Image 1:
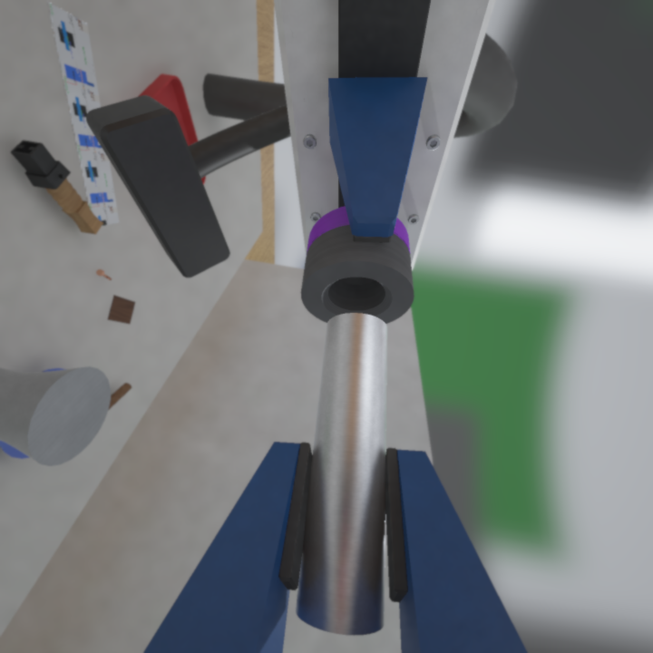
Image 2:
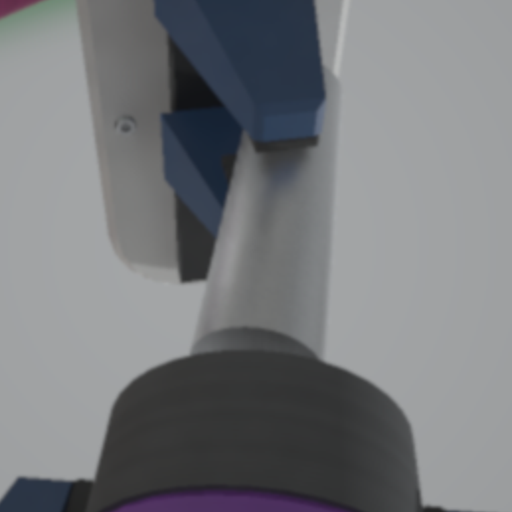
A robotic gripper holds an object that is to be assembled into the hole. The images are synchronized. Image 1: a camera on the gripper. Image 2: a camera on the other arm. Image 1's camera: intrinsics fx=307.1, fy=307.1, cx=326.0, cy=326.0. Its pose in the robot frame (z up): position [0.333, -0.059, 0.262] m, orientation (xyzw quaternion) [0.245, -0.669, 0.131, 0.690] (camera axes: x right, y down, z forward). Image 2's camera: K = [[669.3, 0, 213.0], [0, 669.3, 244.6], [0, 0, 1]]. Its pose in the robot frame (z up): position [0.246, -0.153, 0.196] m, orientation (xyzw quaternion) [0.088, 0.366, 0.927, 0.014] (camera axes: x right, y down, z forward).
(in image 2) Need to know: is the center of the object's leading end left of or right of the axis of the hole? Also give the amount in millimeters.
Left, 0.8 mm
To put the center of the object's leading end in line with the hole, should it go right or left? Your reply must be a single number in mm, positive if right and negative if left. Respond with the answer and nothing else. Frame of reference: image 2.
0.8
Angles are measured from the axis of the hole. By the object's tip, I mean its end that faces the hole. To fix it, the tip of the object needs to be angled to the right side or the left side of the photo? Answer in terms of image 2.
It needs to be angled to the right side.
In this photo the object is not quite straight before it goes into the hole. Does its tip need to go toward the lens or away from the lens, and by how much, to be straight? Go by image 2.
Toward the lens, 2°
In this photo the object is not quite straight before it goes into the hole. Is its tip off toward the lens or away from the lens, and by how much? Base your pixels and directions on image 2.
Away from the lens, 2°
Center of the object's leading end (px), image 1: [356, 327]
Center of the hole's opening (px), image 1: [356, 299]
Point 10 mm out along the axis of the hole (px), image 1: [355, 327]
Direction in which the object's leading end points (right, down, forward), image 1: [0.10, -0.89, 0.45]
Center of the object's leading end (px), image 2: [255, 370]
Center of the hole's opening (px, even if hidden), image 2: [258, 444]
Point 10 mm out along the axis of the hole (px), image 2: [262, 374]
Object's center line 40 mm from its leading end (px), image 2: [285, 176]
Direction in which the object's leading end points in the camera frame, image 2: [-0.17, 0.69, -0.70]
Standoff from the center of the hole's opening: 10.8 mm
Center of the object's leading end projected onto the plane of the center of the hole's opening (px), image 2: [250, 444]
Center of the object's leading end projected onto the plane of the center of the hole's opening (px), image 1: [357, 298]
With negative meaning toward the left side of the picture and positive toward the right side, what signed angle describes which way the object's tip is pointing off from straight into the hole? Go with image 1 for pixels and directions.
+2°
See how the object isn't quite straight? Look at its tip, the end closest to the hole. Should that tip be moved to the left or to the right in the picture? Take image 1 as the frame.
Left
